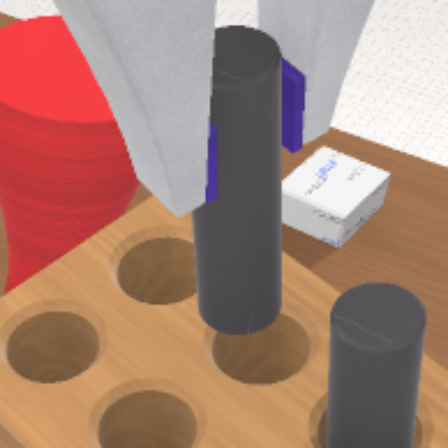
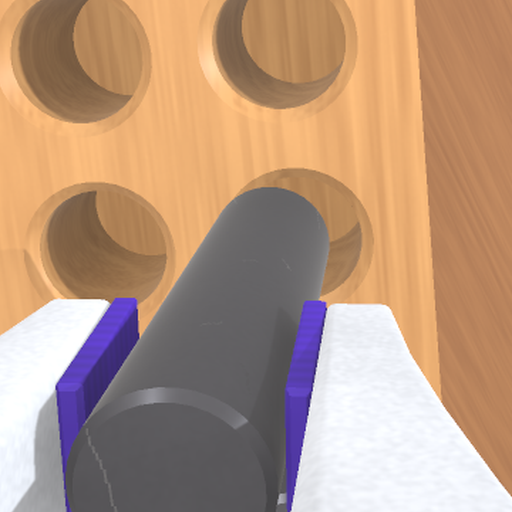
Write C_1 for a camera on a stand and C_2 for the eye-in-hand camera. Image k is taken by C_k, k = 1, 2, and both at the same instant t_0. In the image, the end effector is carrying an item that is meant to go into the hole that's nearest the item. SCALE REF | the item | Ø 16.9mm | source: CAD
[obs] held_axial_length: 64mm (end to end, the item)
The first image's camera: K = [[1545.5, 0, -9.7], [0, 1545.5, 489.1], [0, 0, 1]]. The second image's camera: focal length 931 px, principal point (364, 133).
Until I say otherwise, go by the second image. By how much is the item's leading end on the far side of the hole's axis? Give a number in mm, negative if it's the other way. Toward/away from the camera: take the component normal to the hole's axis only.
-2.2

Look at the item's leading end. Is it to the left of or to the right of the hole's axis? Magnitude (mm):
left, 3.6 mm

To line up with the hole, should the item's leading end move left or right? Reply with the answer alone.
right

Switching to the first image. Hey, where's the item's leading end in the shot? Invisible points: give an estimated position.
(239, 306)

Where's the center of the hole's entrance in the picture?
(260, 341)

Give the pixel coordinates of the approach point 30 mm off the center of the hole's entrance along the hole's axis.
(258, 238)

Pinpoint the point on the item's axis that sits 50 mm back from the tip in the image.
(233, 116)

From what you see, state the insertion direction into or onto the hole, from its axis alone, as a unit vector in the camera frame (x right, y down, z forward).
[0.15, 0.58, 0.80]

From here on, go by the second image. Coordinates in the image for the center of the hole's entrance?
(296, 243)

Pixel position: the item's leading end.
(271, 241)

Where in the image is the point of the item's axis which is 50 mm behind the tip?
(203, 407)

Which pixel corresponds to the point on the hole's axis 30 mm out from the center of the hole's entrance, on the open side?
(272, 317)

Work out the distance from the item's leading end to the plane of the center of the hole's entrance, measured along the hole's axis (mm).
9.8 mm

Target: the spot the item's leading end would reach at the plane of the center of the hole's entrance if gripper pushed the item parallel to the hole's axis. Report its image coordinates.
(279, 222)

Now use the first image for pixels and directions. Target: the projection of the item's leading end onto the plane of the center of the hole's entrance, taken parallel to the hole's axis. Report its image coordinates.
(240, 338)
